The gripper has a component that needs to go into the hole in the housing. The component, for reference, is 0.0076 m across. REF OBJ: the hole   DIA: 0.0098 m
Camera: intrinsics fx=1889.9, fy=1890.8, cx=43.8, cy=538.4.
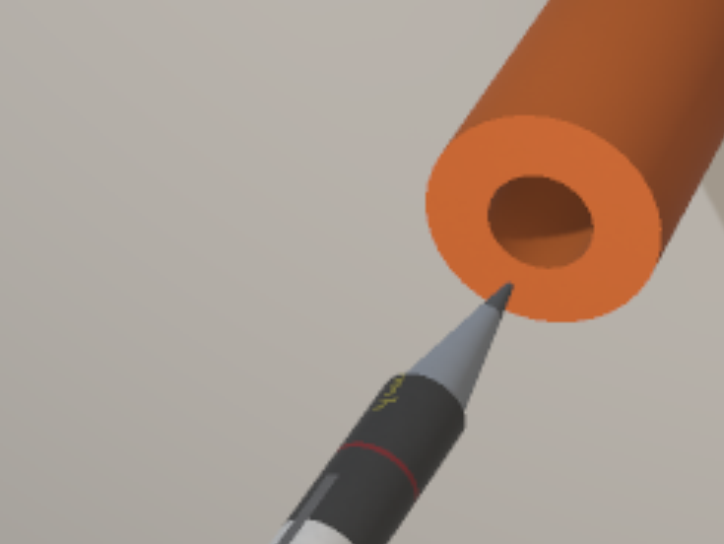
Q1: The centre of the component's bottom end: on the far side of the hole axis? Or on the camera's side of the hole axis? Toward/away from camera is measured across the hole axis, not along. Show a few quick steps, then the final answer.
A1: Leading end at (509, 285), hole at (539, 222)
Gap along the axis ≈ 8.0 mm
Pushed straight in, it lands at (539, 236)
Its miss has a component of 12.2 px away from the camera
Scale that way ≈ 9.08 px/mm
Offset = 12.2 / 9.08 = 1.3 mm
So: Far side
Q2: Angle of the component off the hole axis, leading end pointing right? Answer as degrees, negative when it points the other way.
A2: 3
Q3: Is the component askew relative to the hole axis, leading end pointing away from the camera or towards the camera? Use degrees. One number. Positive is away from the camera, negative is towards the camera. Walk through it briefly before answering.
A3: If it were straight, the component would be seen about 39° from end-on
It's seen about 45° from end-on
Its rear end leans 45 - 39 = 6° away from the camera, so its leading end points towards the camera
So: -6
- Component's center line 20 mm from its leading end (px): (408, 430)
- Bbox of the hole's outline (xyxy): [487, 175, 593, 268]
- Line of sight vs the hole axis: 37 degrees
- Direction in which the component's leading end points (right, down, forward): [0.54, -0.67, 0.51]
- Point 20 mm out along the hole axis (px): (461, 350)
